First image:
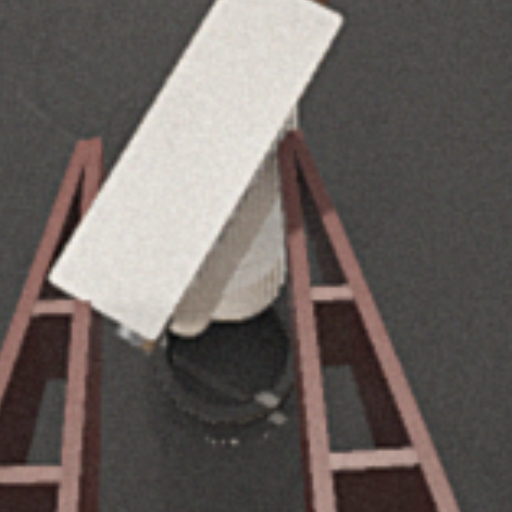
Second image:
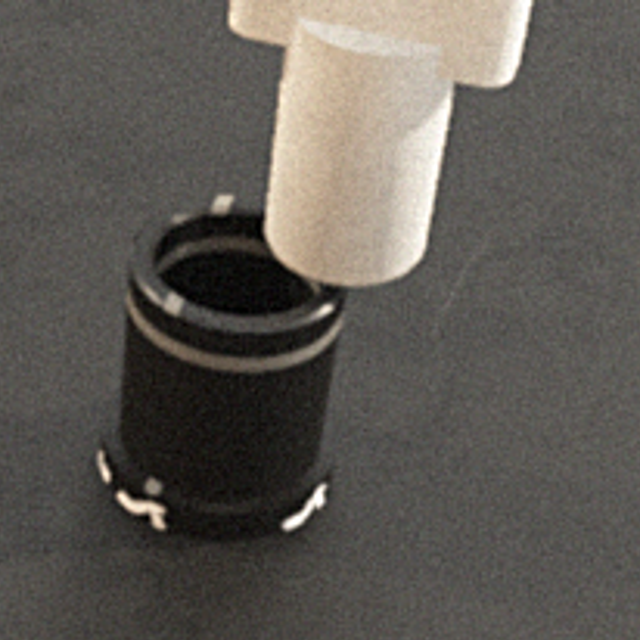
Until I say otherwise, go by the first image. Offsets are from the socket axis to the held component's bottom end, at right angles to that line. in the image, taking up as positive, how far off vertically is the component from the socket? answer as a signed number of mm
+11.5 mm
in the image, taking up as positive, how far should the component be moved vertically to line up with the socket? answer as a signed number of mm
-11.5 mm
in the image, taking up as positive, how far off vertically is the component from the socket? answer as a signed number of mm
+11.5 mm
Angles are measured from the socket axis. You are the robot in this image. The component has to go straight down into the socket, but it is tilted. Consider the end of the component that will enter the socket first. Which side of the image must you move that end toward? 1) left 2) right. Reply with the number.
1
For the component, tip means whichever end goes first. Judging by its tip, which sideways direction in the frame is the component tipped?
Right
